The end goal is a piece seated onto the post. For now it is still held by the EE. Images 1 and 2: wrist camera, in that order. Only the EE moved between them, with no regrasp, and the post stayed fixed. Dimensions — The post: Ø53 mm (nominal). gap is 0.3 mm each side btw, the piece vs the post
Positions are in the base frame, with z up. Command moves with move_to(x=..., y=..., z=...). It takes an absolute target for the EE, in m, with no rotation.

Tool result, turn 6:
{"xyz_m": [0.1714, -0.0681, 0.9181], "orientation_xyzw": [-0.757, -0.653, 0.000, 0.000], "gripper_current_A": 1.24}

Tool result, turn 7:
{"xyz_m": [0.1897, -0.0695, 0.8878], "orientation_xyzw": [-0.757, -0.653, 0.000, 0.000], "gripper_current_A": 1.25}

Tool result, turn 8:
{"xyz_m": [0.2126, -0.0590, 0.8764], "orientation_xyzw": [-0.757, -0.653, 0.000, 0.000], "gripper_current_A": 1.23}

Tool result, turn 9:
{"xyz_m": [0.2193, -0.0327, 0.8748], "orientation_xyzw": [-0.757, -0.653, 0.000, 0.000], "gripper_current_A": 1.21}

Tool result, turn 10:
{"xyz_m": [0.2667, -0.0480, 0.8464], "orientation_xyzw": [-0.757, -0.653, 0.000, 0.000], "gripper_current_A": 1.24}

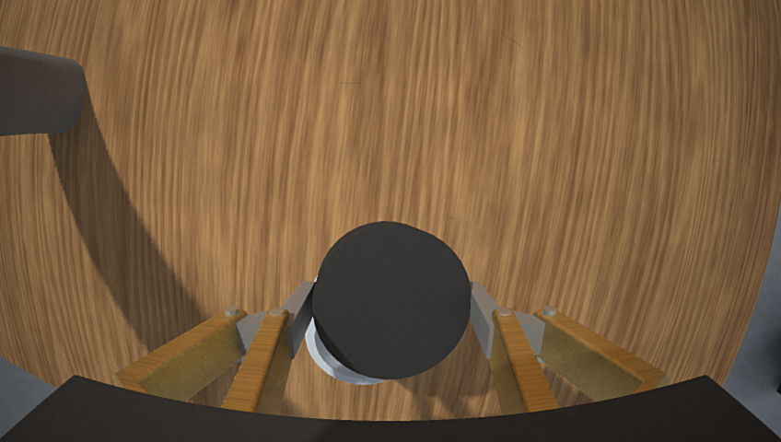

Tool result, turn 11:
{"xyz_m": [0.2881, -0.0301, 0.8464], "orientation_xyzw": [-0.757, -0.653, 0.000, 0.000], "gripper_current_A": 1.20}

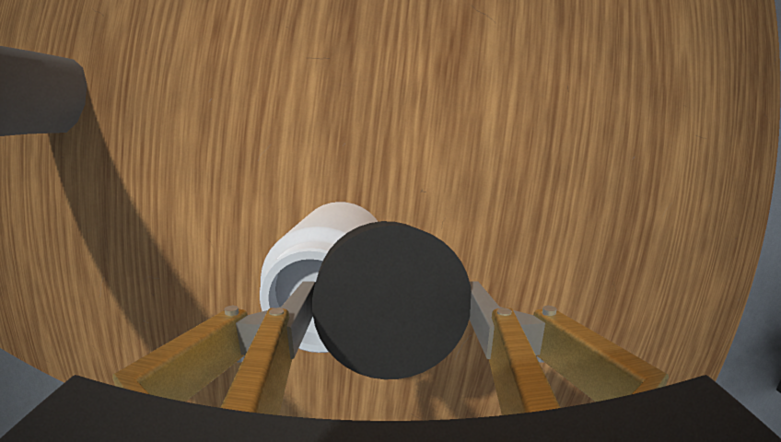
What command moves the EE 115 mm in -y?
move_to(x=0.2881, y=-0.1451, z=0.8464)
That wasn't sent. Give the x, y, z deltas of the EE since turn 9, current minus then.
[0.0688, 0.0026, -0.0284]
